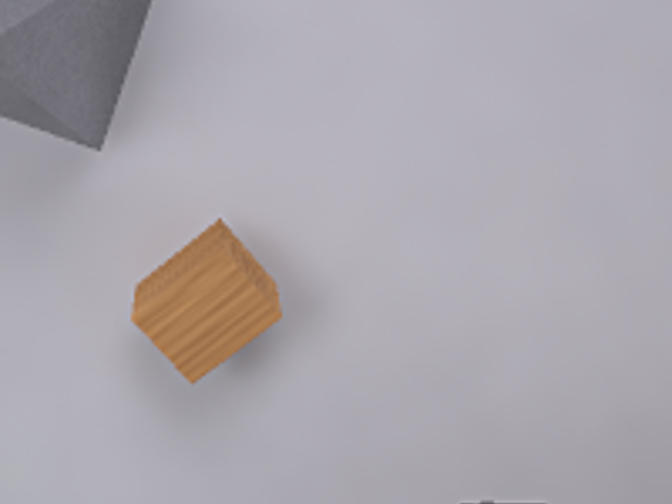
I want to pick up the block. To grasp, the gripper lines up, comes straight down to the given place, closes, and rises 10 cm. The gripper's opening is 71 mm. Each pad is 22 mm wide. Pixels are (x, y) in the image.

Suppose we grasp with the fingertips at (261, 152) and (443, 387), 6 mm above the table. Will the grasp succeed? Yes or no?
No
